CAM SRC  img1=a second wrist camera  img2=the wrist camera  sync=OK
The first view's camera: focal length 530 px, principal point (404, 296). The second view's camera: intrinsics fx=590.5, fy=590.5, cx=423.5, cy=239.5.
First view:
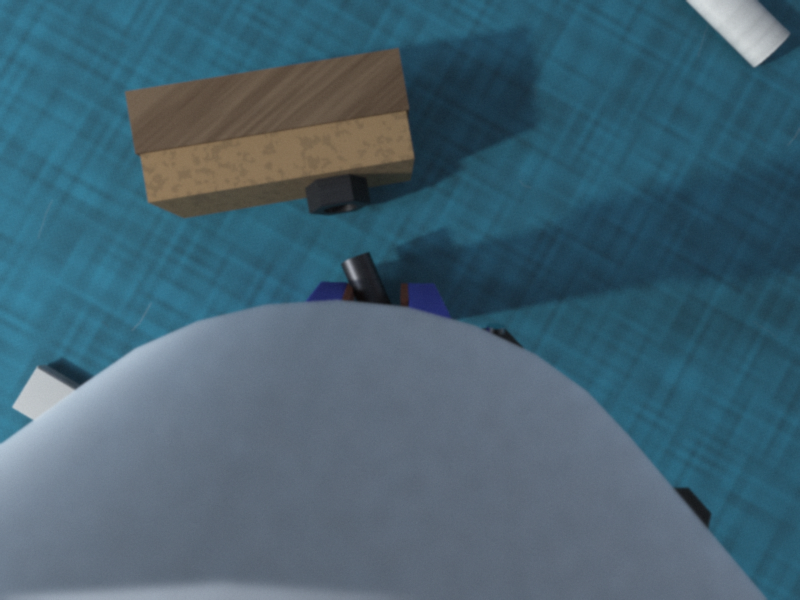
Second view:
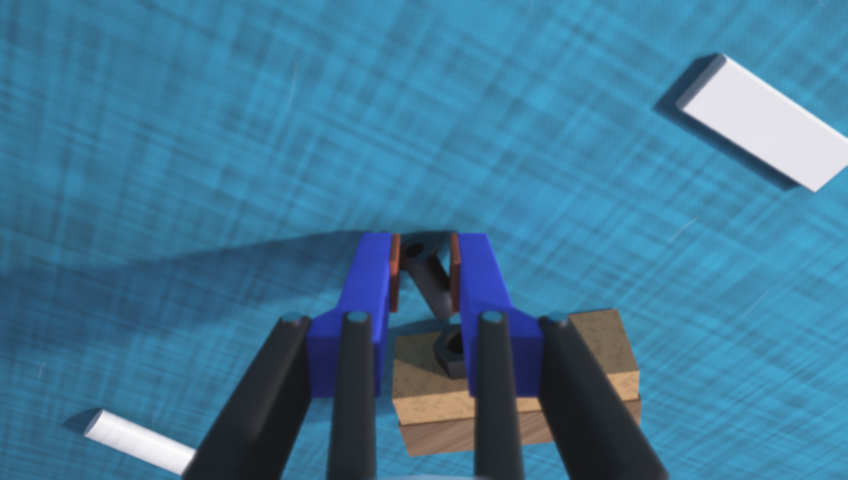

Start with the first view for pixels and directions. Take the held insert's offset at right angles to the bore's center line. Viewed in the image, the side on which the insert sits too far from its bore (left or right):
Right

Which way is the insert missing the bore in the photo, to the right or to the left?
It's missing it to the right.

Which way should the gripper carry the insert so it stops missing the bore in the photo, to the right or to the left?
It should carry it to the left.

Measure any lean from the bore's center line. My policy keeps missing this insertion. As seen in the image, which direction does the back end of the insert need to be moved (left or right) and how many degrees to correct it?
Left, 13 degrees
